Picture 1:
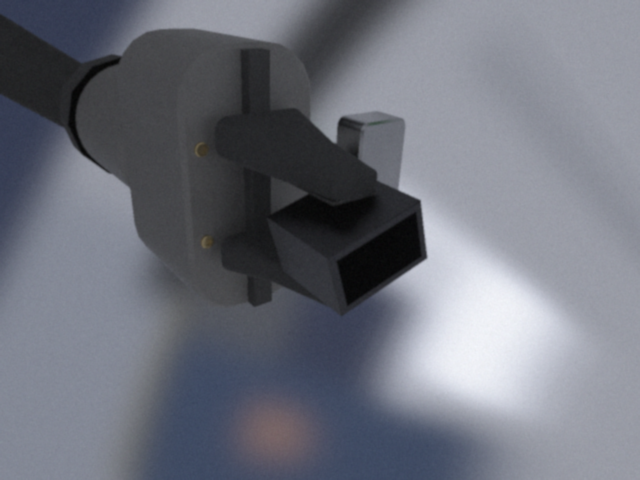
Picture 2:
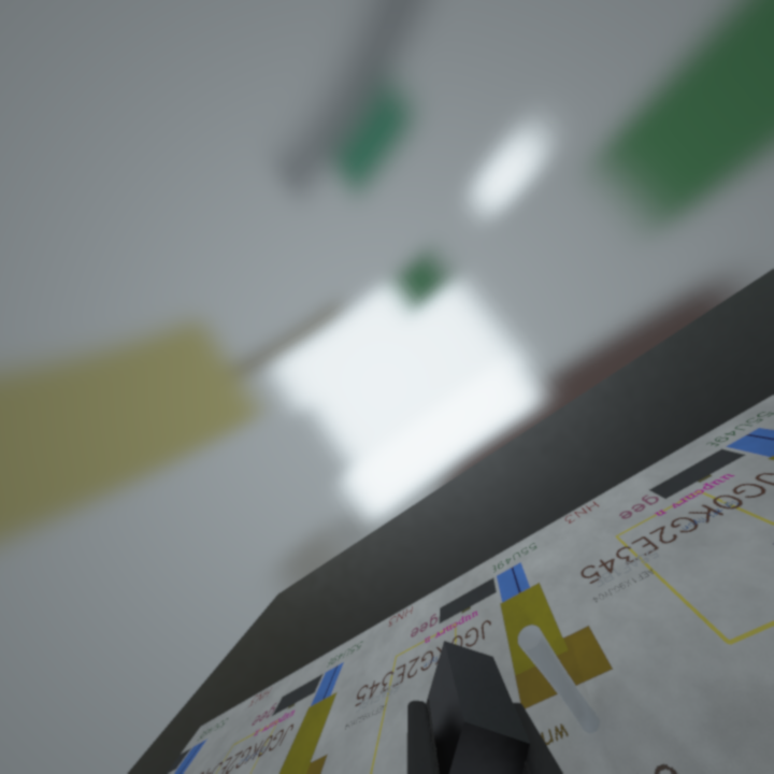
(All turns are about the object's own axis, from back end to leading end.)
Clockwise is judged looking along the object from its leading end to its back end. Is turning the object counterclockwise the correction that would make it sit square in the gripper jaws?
No
